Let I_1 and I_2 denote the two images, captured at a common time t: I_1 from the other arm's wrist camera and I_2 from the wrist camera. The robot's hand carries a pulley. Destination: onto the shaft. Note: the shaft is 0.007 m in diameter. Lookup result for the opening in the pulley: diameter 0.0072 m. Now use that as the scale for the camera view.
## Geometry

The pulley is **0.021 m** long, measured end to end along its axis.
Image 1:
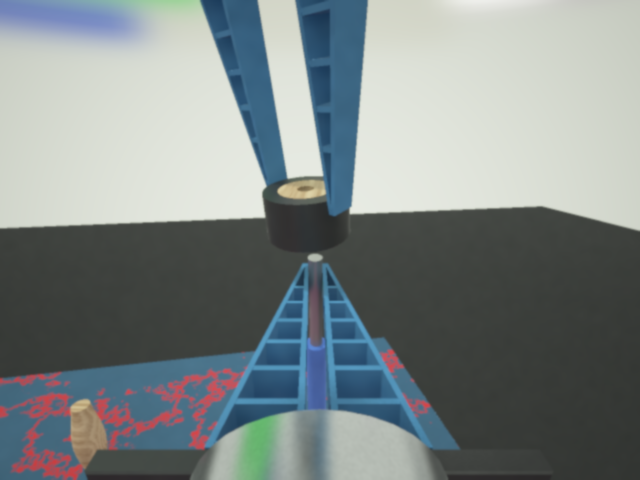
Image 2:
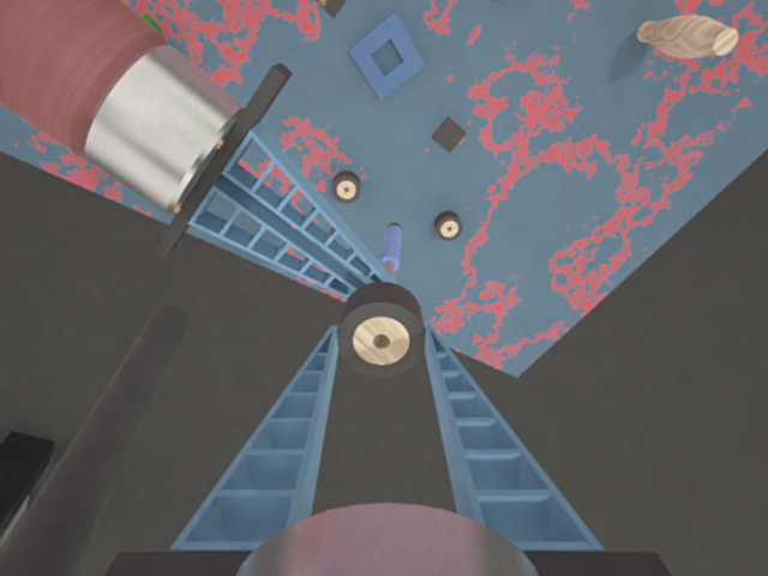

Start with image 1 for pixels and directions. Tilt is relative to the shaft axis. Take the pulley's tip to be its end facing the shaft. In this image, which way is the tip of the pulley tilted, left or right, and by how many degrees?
Right, 3 degrees
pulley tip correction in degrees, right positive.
-3
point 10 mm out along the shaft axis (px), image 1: [314, 238]
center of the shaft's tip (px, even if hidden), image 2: [384, 308]
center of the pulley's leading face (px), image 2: [382, 317]
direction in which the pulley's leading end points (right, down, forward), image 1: [0.07, 0.87, 0.48]
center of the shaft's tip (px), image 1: [315, 257]
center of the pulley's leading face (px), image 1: [309, 233]
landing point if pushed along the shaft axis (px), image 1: [309, 260]
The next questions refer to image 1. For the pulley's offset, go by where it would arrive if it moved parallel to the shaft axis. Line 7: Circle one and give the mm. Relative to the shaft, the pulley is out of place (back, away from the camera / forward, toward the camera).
Forward, toward the camera, 2.3 mm
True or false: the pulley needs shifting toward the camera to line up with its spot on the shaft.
False
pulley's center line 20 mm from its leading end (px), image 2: [381, 340]
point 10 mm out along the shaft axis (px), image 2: [382, 319]
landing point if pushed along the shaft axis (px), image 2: [384, 302]
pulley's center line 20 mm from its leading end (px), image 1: [305, 190]
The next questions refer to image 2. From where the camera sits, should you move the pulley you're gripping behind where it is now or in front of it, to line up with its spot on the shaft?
Behind
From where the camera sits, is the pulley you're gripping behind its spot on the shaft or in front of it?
In front
